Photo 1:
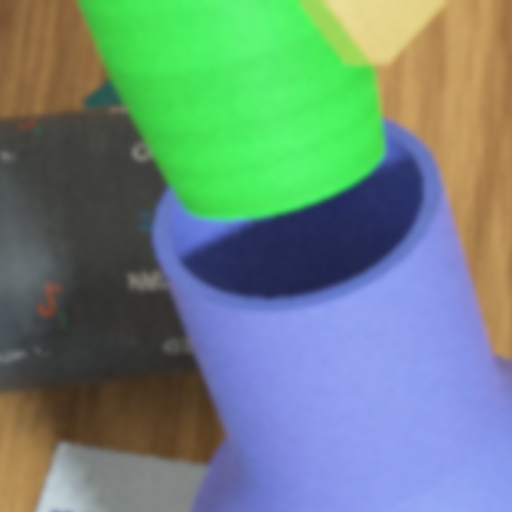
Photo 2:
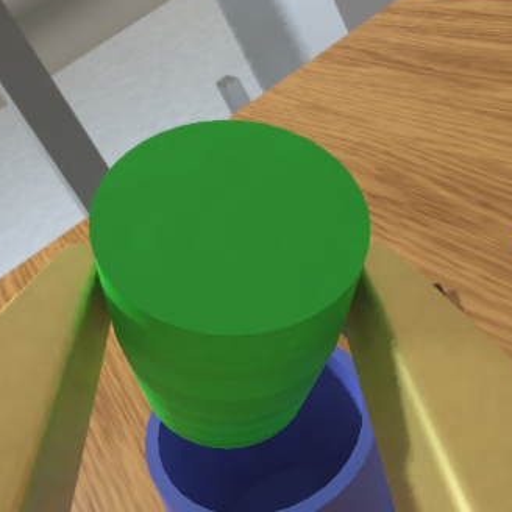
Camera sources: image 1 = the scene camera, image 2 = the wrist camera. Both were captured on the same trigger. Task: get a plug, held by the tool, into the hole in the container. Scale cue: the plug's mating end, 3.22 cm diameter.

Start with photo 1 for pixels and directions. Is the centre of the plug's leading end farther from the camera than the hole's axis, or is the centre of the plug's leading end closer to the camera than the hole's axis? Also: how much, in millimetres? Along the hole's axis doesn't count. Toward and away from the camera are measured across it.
4.1 mm closer
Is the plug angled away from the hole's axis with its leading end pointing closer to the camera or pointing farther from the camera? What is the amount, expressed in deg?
20 degrees closer
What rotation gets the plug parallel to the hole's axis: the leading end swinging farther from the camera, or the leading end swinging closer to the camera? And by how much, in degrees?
20 degrees farther
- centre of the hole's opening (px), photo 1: (297,208)
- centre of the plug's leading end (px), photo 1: (283,173)
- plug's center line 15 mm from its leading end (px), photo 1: (245,59)
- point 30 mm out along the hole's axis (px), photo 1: (233,21)
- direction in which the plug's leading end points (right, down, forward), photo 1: [0.21, 0.82, 0.54]
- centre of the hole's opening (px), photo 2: (257,417)
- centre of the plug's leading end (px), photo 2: (225,365)
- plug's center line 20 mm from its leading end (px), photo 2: (227,290)
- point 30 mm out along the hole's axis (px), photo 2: (207,274)
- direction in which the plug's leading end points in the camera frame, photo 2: [0.00, 0.72, 0.69]
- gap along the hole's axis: 9.3 mm
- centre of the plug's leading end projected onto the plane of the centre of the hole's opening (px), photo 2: (239,405)
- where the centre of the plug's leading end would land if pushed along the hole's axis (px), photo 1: (302,229)
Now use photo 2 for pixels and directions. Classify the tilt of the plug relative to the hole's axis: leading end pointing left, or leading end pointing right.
left
